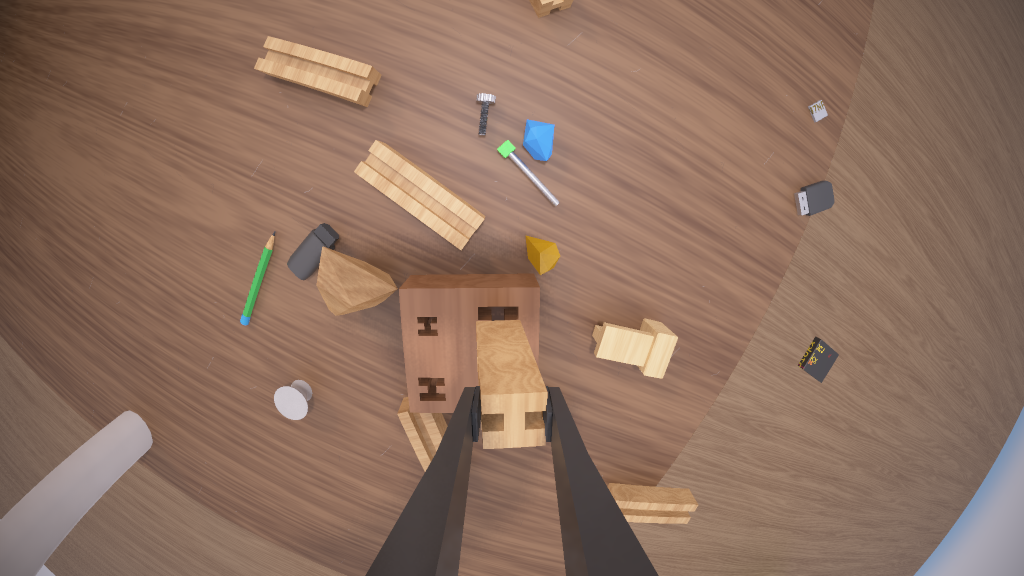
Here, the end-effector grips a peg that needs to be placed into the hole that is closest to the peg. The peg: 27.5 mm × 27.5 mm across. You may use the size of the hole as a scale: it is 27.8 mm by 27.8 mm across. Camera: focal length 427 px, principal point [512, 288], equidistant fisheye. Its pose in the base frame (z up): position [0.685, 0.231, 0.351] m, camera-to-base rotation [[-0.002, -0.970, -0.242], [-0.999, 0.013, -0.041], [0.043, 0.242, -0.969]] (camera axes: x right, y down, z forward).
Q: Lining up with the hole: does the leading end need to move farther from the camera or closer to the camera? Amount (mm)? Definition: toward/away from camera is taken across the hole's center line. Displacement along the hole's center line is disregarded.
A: closer, 1 mm
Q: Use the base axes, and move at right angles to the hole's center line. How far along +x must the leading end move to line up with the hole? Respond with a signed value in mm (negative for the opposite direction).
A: 1
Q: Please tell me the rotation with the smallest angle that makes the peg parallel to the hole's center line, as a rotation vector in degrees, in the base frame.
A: [-3, 0, 0]
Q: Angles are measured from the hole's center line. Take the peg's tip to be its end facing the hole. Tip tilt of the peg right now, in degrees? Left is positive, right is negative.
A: +3.4°
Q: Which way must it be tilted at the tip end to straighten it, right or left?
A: right
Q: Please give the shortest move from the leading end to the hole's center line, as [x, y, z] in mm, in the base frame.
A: [0.9, -0.4, 0.0]
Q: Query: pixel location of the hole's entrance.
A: [498, 325]
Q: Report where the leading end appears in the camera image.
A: [498, 341]
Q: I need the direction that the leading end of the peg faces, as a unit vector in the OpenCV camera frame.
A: [-0.10, -0.24, 0.96]
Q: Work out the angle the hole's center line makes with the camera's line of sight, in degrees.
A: 19.1°
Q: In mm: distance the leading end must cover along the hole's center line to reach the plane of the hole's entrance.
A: 27 mm
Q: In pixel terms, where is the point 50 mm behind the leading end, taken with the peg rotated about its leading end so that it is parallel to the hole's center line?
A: [499, 375]
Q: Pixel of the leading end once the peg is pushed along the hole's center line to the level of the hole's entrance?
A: [497, 327]
